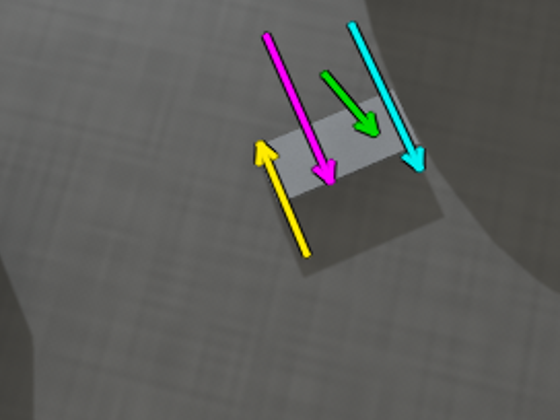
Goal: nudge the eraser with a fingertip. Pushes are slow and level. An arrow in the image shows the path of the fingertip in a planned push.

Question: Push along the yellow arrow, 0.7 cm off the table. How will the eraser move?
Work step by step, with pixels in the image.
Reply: The push goes from (306, 254) to (260, 144).
In the image, it goes mostly up.
The center of mass is at (336, 148).
The push's line passes left of the center of mass.
Pushing up, left of the center of mass, turns it clockwise.
Answer: It slides, and turns clockwise by about 40° (seen from above).
